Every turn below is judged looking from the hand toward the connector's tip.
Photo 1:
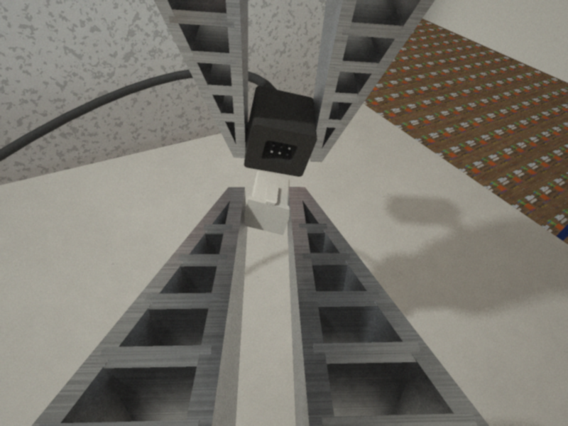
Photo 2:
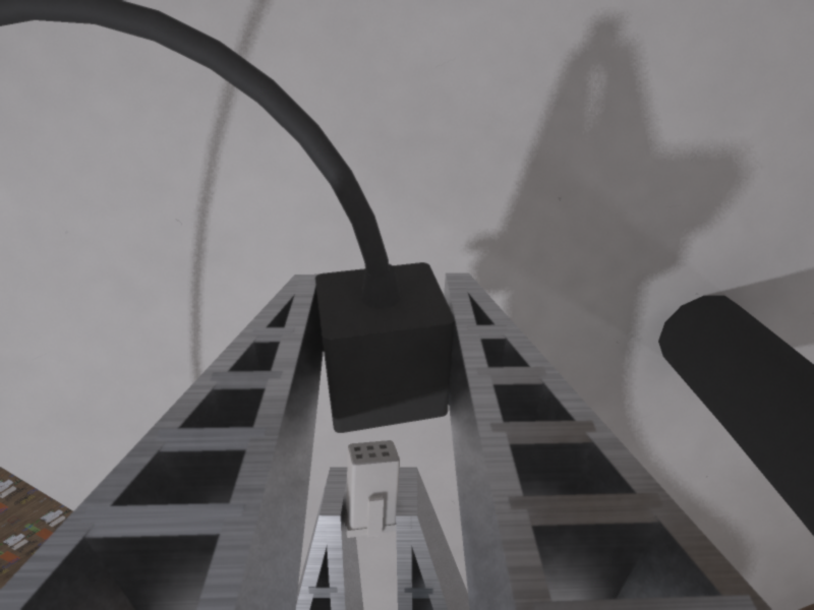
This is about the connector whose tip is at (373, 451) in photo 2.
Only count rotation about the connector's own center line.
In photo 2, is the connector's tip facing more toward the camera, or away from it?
toward
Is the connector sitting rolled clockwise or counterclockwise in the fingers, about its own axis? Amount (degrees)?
clockwise, 15°
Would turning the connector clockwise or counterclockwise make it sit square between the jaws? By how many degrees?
counterclockwise, 15°
